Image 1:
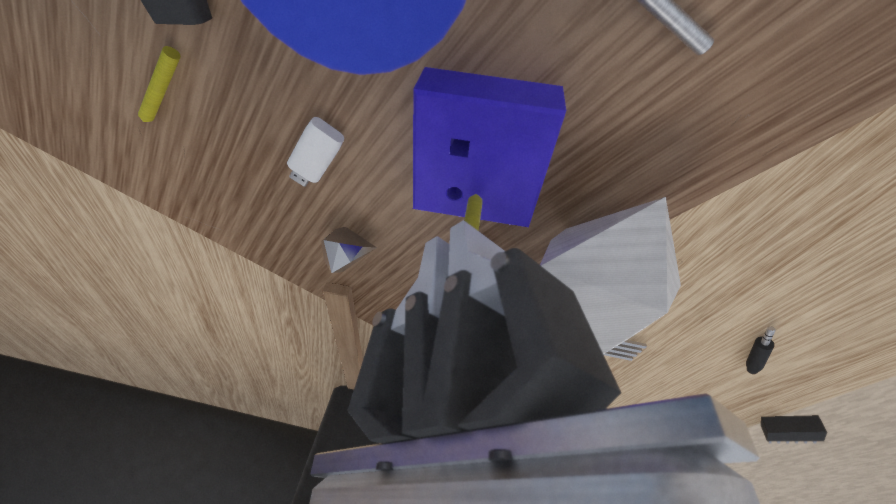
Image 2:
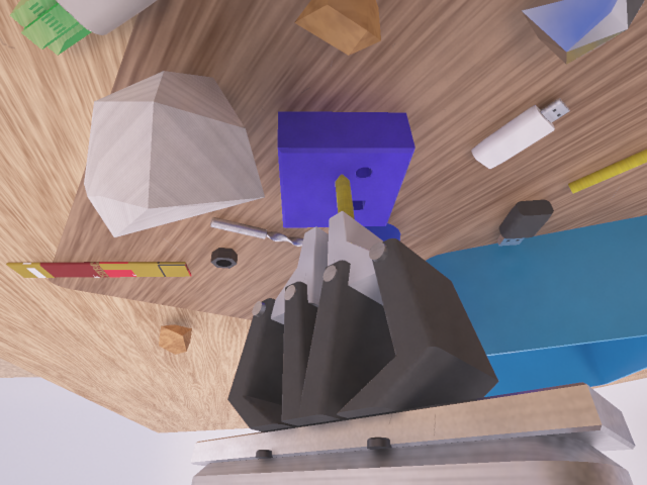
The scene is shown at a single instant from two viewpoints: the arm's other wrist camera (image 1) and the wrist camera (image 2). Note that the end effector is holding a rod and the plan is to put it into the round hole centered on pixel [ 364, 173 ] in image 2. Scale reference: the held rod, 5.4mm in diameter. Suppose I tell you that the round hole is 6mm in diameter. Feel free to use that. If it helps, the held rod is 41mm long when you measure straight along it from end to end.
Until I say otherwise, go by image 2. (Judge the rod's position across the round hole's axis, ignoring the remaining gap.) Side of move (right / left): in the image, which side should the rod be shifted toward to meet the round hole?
Right
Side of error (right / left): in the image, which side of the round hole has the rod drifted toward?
Left
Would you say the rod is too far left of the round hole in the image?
Yes
